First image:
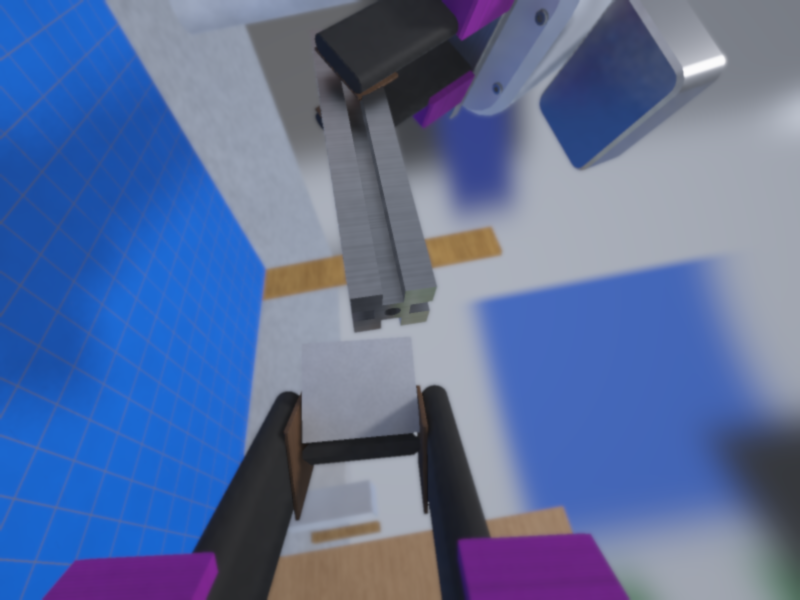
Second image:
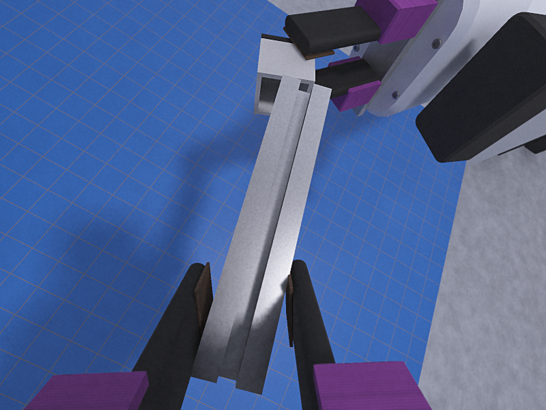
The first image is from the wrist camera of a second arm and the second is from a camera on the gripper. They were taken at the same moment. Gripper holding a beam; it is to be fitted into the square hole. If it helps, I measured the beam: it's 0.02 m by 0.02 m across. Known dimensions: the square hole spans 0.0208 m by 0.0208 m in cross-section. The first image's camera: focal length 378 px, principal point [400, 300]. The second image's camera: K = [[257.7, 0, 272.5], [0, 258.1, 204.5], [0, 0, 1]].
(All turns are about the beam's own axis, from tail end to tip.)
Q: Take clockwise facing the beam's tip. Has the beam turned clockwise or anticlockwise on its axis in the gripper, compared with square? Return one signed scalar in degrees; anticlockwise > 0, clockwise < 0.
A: 6
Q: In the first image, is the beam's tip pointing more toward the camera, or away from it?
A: Toward
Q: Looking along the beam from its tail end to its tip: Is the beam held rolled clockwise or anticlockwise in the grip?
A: Clockwise
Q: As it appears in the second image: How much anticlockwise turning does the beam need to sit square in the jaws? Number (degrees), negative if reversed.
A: 6
